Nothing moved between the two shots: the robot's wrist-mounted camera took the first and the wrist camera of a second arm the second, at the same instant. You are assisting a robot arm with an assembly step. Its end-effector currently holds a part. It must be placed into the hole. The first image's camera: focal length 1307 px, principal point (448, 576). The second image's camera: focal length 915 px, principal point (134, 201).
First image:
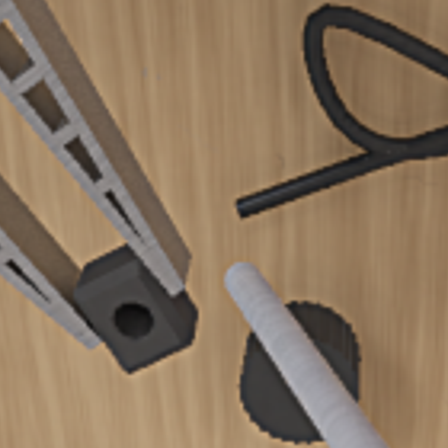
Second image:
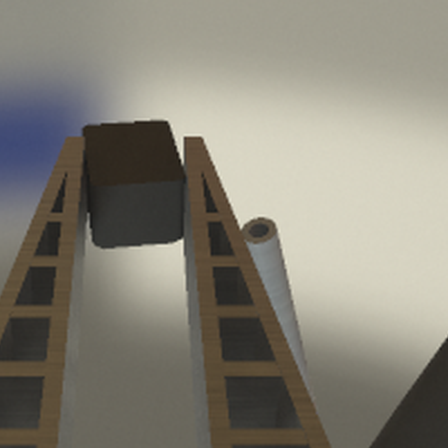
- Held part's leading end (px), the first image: (243, 279)
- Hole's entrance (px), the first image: (133, 321)
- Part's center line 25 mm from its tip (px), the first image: (274, 324)
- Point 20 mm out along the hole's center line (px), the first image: (121, 364)
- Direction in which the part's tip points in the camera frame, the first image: [-0.35, -0.51, 0.79]
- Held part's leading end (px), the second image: (258, 230)
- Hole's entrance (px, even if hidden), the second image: (133, 220)
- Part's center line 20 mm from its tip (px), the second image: (274, 293)
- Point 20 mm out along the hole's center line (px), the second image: (133, 296)
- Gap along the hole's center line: 5 mm
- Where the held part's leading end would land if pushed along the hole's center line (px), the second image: (261, 209)
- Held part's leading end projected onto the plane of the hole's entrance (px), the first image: (244, 269)
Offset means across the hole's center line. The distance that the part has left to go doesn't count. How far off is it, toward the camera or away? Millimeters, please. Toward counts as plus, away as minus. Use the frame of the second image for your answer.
-6 mm
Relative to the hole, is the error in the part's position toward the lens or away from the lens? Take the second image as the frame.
Away from the lens
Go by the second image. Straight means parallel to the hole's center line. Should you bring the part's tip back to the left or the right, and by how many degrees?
The right, 14°
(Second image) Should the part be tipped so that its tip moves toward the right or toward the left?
Its tip should move toward the right.
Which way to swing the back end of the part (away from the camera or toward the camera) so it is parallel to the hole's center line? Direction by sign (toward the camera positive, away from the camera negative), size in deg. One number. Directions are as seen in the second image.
+8
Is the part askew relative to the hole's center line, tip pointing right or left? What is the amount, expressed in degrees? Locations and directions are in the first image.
15° left
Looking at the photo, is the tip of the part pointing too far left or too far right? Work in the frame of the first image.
It's pointing too far left.
